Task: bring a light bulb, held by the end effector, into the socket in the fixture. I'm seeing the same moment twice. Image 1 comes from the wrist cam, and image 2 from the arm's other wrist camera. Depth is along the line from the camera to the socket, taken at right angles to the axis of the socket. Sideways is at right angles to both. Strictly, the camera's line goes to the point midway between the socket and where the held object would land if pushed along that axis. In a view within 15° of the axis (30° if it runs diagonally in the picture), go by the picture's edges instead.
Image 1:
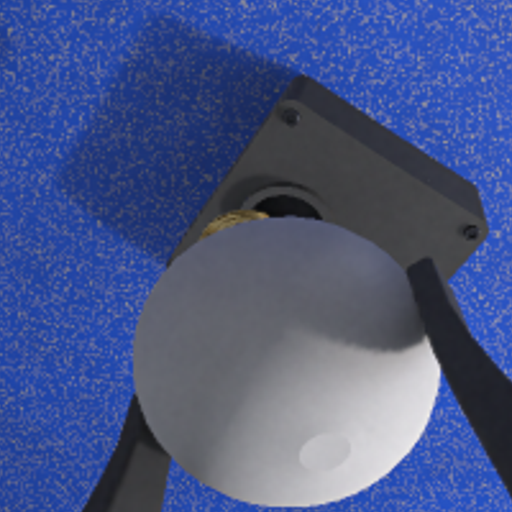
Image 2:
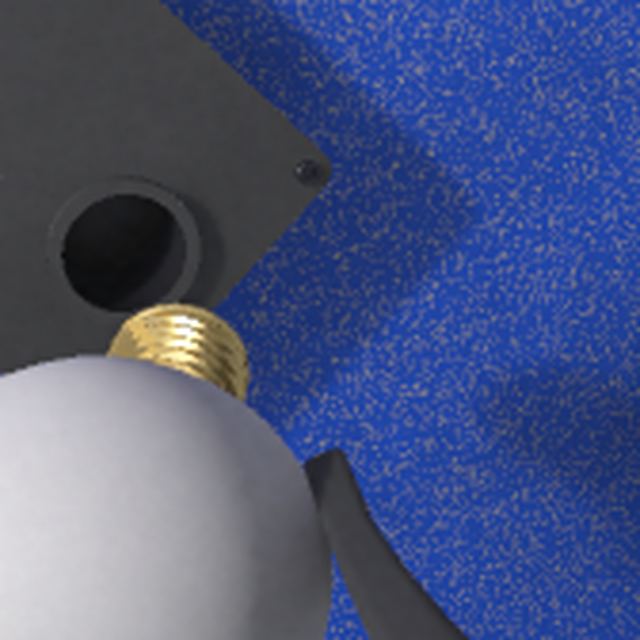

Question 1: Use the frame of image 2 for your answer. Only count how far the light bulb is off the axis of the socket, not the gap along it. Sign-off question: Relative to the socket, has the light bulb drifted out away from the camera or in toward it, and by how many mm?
Out away from the camera, 12 mm
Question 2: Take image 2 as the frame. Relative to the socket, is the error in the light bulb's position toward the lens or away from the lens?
Away from the lens
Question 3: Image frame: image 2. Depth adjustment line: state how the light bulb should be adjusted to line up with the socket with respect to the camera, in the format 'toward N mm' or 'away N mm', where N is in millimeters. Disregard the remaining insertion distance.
toward 12 mm
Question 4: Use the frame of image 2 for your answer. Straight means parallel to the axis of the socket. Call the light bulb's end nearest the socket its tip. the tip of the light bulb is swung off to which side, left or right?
right
